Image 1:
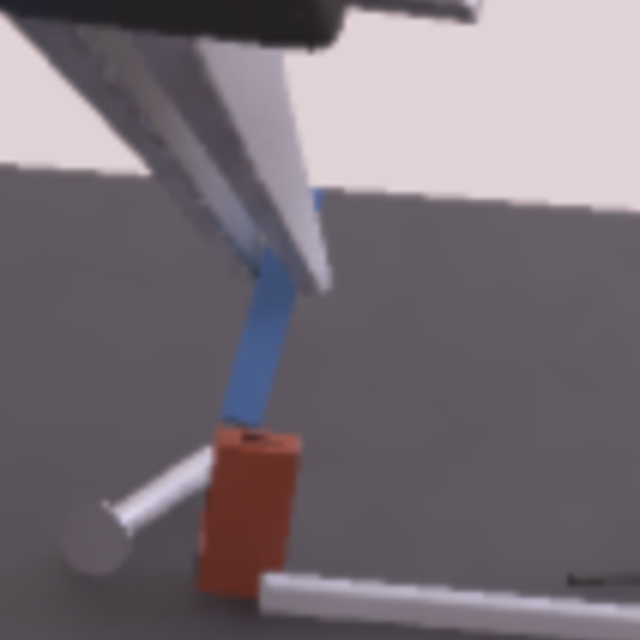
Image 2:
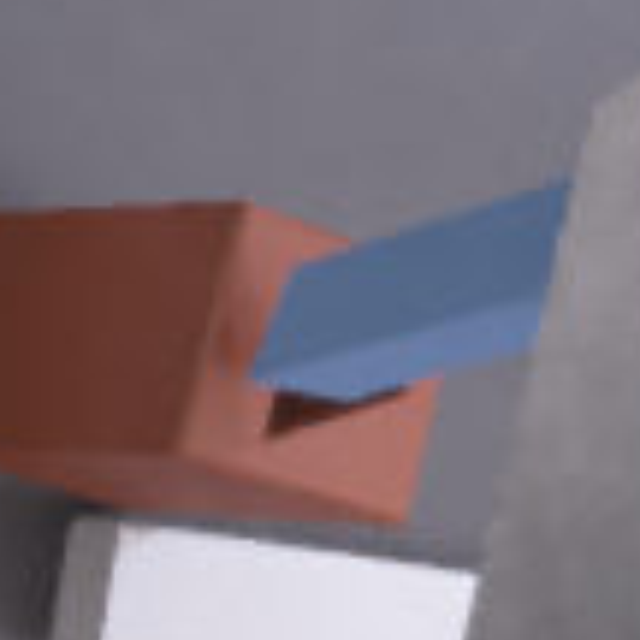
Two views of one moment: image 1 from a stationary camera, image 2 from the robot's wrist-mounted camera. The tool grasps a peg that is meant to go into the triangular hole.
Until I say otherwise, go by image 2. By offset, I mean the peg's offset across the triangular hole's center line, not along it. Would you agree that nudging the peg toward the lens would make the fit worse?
Yes

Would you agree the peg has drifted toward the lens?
Yes

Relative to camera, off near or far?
Near

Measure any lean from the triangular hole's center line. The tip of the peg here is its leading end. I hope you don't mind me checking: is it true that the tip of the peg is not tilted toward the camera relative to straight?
No

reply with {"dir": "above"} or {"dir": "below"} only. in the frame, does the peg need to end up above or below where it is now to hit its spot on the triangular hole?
{"dir": "below"}

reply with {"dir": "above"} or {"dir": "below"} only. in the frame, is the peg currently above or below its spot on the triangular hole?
{"dir": "above"}

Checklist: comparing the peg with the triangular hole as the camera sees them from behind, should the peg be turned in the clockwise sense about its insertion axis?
No

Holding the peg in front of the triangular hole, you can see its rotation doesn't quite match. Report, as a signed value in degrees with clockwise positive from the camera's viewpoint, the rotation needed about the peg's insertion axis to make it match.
-20.8 degrees

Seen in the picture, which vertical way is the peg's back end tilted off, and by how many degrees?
Up, 12.8°
